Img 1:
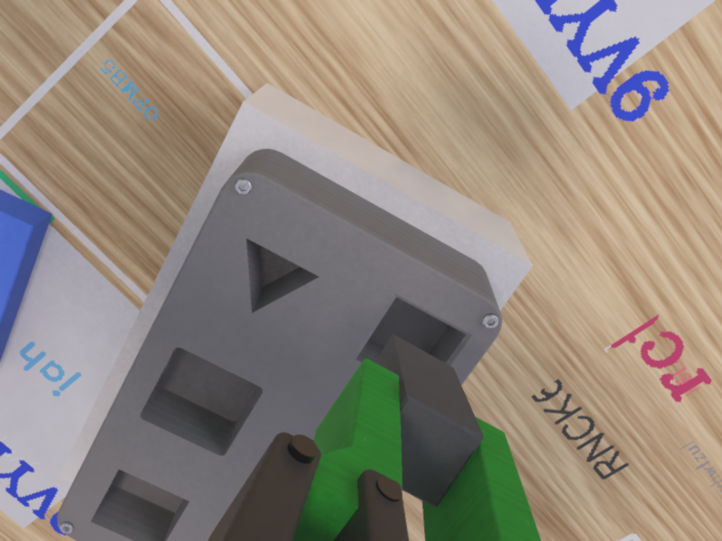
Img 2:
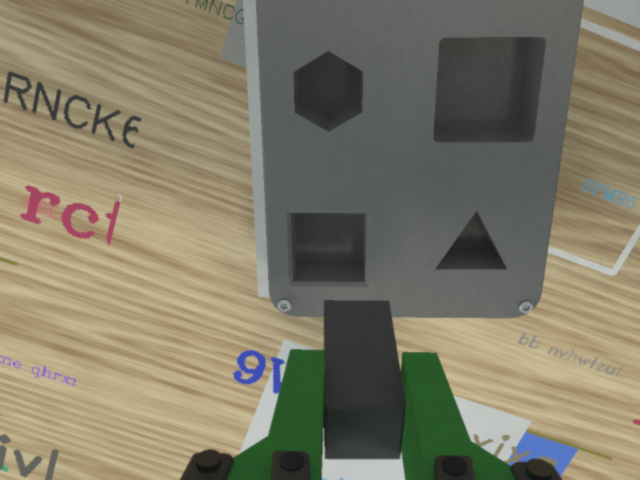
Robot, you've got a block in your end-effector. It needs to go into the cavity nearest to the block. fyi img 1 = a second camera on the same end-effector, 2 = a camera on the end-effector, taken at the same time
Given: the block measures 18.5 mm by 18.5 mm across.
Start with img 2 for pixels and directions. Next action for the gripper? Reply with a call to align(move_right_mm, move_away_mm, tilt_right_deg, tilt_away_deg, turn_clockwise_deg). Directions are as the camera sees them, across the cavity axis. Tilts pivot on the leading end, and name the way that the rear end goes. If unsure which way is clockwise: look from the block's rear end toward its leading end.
align(-8.2, -8.3, -2, -10, -1)
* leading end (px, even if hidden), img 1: (404, 379)
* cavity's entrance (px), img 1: (410, 348)
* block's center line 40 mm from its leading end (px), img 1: (421, 452)
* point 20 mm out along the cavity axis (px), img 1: (412, 382)
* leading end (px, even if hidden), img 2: (355, 324)
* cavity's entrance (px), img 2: (328, 249)
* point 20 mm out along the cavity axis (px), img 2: (327, 274)
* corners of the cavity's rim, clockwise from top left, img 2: (290, 214), (366, 214), (365, 283), (292, 283)
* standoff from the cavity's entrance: 37.0 mm
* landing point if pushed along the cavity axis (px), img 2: (352, 271)
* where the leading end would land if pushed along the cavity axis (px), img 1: (401, 316)

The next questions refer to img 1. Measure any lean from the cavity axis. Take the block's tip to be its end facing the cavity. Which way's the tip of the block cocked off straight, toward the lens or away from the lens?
Away

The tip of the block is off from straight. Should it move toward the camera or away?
toward
